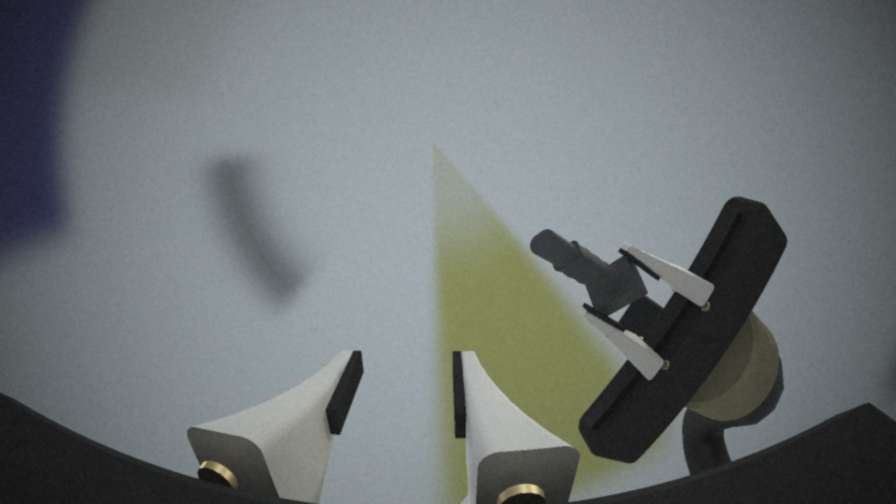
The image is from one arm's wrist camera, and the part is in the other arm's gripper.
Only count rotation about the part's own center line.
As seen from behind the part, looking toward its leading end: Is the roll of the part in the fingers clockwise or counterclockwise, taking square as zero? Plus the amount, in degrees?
29° counterclockwise

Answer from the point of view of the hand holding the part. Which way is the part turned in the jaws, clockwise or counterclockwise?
counterclockwise
